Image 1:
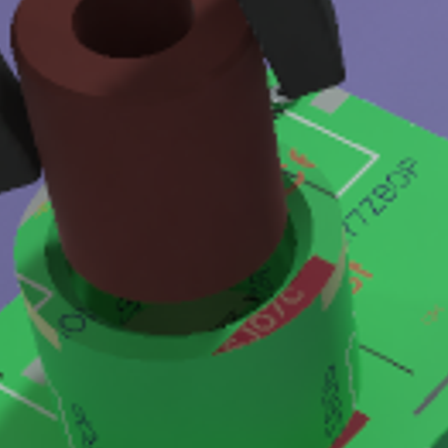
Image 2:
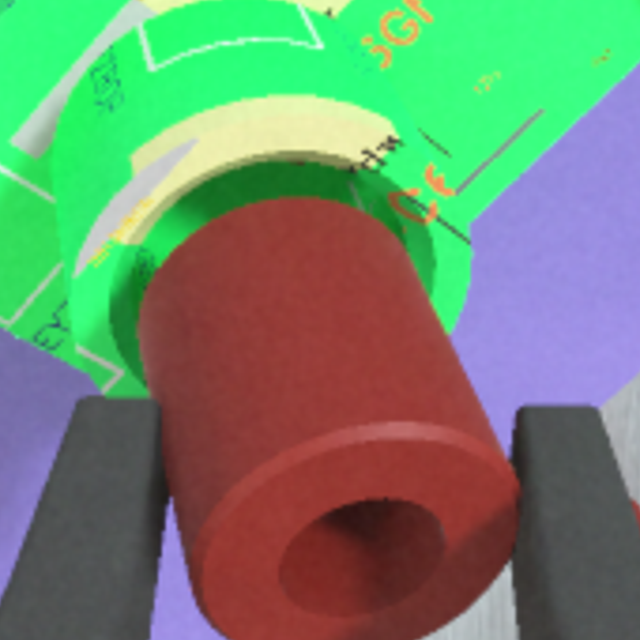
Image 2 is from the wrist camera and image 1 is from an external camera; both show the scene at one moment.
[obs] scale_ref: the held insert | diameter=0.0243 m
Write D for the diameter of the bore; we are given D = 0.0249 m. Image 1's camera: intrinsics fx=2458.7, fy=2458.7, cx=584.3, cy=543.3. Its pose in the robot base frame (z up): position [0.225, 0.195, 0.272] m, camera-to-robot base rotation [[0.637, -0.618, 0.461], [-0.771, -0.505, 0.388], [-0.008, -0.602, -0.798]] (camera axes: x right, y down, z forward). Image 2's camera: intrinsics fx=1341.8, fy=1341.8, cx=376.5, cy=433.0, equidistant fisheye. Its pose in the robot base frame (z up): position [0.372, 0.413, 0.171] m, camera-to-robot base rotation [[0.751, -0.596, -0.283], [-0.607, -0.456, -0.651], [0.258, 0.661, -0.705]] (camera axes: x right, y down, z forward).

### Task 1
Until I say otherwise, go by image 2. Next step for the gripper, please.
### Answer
It's lined up and straight, so slide it straight in.

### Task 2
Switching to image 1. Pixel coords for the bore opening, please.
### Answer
(179, 237)

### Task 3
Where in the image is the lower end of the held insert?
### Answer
(173, 219)

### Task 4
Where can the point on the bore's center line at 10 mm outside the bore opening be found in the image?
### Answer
(166, 170)

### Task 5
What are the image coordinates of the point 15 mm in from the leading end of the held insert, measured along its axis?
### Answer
(152, 115)

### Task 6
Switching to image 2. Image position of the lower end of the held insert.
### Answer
(280, 319)

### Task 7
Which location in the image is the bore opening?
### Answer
(275, 295)

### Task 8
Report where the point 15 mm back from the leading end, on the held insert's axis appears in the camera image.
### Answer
(320, 436)

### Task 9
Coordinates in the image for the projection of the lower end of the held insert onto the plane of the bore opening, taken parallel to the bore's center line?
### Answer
(272, 298)

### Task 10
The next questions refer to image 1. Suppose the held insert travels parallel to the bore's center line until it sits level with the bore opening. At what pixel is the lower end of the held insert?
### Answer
(177, 239)
